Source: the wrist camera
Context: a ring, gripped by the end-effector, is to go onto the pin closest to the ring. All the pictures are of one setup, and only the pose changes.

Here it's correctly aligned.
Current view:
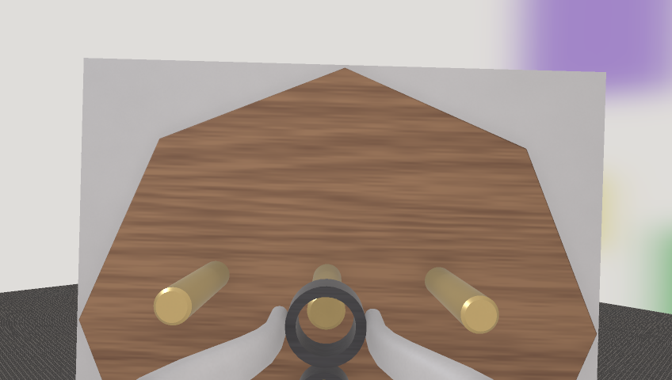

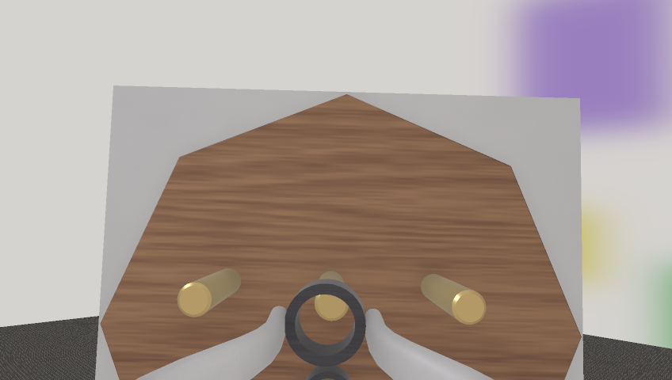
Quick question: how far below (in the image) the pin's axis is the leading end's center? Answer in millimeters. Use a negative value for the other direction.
0.0
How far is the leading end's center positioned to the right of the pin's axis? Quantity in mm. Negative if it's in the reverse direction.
-1.9
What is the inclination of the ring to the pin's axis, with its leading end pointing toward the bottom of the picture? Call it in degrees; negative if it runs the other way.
0
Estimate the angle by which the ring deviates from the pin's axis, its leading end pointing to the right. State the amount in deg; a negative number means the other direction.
3
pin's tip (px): (331, 303)
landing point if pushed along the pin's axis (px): (327, 303)
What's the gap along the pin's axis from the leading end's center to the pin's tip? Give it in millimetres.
Unclear from nearly end-on: probably 21 to 41 mm. A look from the side would settle it.

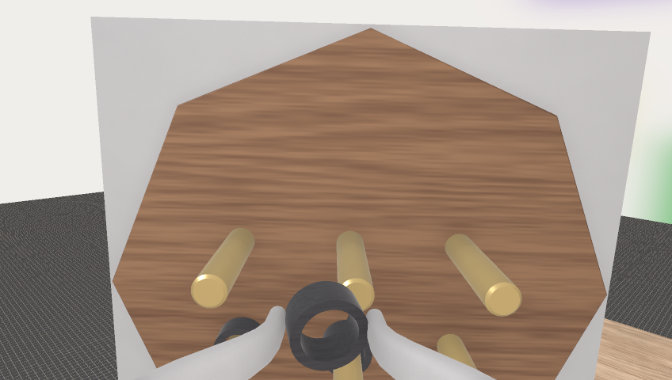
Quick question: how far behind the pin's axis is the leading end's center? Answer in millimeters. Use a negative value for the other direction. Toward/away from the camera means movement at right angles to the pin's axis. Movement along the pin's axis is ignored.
-0.6
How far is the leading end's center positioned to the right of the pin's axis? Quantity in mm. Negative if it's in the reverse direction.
-12.7
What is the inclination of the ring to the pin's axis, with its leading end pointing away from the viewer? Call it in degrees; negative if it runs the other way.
-7
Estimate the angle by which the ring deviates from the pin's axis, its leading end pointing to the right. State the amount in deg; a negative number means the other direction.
-13
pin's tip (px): (356, 296)
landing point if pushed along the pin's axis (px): (322, 296)
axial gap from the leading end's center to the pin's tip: 14.4 mm

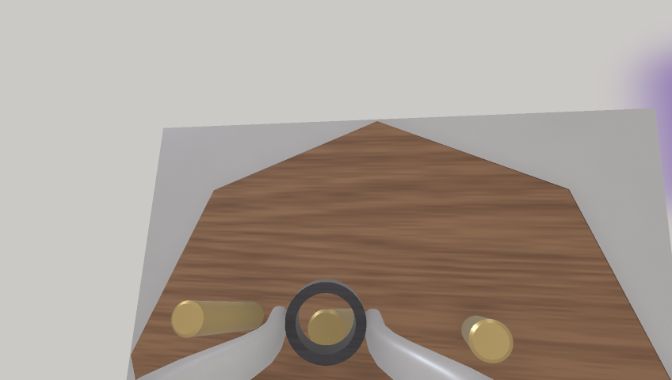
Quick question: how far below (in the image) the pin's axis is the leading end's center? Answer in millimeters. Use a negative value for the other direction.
-4.3
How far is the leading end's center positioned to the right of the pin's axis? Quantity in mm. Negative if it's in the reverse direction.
1.5
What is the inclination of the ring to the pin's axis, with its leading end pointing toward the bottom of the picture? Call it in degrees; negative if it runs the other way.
-8
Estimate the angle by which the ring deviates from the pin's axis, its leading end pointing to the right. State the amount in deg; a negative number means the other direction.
-13
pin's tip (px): (325, 329)
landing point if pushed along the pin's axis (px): (329, 316)
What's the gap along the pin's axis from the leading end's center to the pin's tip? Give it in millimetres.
Unclear from nearly end-on: probably 1 to 19 mm. A look from the side would settle it.

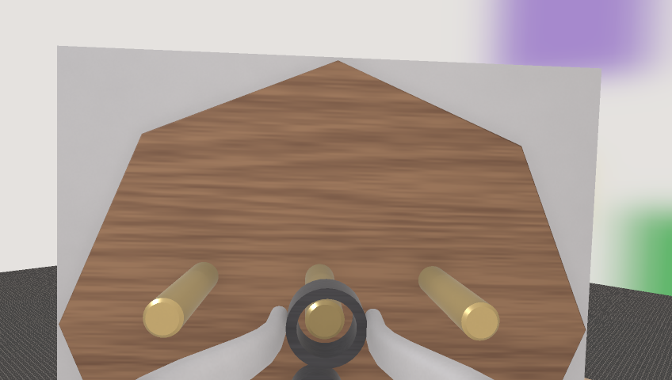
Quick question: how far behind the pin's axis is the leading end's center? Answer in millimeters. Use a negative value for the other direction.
-2.1
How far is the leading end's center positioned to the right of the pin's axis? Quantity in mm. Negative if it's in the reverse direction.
0.3
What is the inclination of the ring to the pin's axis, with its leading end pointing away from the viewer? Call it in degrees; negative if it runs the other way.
0
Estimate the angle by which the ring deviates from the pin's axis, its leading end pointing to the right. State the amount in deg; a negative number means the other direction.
0
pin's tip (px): (324, 320)
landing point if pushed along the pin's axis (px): (325, 314)
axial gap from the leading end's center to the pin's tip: 0.9 mm

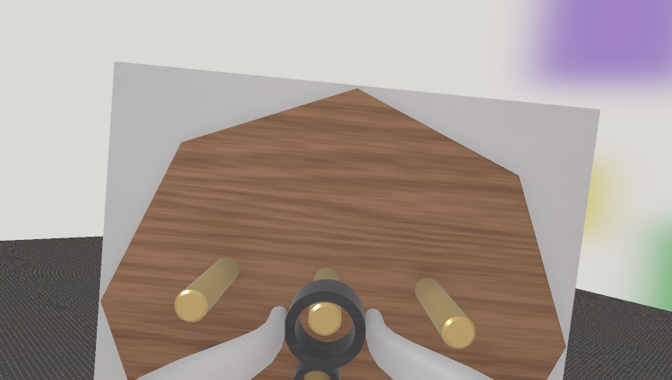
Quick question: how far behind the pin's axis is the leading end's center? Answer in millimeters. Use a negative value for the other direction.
-12.1
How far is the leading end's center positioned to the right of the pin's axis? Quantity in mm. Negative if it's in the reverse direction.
0.7
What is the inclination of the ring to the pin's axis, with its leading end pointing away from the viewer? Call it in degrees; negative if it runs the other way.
-3
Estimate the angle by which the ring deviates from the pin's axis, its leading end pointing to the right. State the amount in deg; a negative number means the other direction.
2
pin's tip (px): (324, 320)
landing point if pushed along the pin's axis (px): (327, 291)
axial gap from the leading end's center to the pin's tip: 29.1 mm

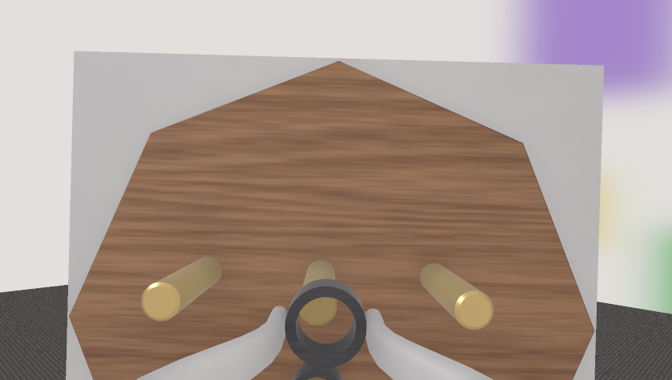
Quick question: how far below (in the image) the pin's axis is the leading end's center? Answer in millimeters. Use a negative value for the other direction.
2.5
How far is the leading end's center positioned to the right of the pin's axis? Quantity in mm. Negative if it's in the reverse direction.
3.1
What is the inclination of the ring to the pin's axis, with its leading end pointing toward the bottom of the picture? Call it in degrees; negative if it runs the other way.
0
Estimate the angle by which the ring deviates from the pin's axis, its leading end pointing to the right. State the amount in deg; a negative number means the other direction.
0
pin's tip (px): (317, 306)
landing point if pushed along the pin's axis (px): (326, 313)
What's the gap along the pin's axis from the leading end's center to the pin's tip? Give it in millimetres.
Unclear from nearly end-on: probably 0 to 17 mm. A look from the side would settle it.

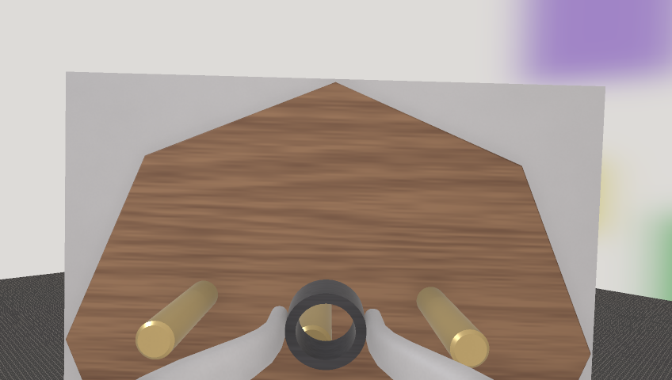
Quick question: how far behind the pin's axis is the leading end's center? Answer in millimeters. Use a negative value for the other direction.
-11.9
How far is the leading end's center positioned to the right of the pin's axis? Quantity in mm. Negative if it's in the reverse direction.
4.1
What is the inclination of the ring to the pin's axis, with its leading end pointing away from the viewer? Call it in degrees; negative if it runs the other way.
-7
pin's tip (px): (312, 345)
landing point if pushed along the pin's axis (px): (326, 313)
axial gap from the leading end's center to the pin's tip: 2.1 mm
